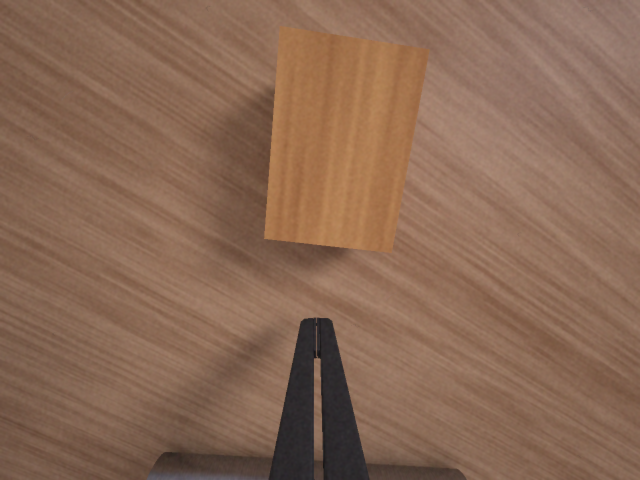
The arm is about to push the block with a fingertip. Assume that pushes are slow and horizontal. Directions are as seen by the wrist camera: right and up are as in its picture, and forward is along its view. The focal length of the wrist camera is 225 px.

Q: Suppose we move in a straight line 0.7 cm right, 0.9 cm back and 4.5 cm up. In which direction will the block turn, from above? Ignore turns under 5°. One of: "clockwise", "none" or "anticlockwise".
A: none

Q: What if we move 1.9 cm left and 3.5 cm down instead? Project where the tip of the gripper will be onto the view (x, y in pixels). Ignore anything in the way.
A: (271, 403)

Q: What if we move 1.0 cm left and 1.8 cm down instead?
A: (294, 363)

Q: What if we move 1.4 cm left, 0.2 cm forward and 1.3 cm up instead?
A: (284, 290)

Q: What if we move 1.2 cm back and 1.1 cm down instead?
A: (315, 362)
